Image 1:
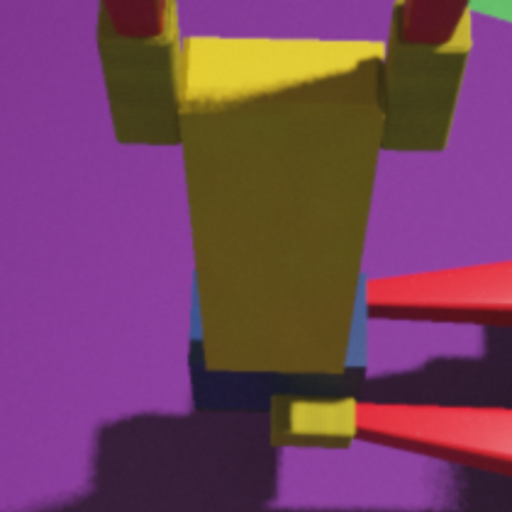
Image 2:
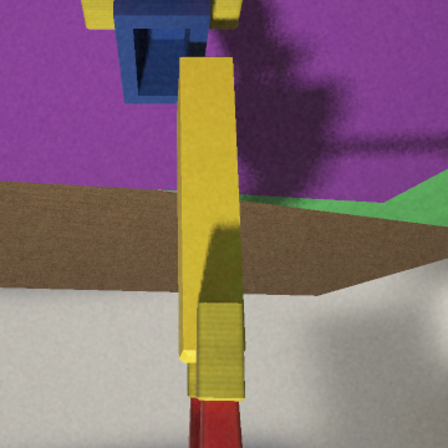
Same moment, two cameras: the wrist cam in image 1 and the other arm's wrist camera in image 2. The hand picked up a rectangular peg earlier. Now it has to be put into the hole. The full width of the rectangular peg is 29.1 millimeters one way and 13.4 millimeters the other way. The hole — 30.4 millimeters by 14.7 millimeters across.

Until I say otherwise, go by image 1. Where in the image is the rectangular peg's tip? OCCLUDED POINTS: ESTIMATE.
(275, 346)
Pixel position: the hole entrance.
(278, 317)
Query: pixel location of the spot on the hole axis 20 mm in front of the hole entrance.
(280, 264)
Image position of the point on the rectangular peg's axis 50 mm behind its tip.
(279, 191)
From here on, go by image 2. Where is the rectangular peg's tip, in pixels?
(201, 86)
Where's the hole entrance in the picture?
(161, 65)
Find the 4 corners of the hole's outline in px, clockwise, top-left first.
(133, 28), (190, 28), (185, 95), (138, 95)
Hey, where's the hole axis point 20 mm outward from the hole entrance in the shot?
(161, 128)
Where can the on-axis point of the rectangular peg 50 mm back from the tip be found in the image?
(206, 257)
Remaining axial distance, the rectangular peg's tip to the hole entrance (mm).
6.5 mm
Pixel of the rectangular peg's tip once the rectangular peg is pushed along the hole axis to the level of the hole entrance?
(201, 66)
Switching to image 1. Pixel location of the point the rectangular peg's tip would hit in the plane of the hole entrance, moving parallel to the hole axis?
(275, 361)
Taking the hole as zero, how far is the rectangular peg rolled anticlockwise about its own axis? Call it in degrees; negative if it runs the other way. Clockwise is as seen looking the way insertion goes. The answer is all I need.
0
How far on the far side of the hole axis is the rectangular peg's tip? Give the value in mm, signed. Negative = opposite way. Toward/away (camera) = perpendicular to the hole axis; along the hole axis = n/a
-11.4
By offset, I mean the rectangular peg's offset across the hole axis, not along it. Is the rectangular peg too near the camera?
Yes
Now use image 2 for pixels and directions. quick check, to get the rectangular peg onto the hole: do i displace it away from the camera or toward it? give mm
toward the camera, 1.0 mm
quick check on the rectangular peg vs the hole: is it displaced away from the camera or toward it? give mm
away from the camera, 1.0 mm
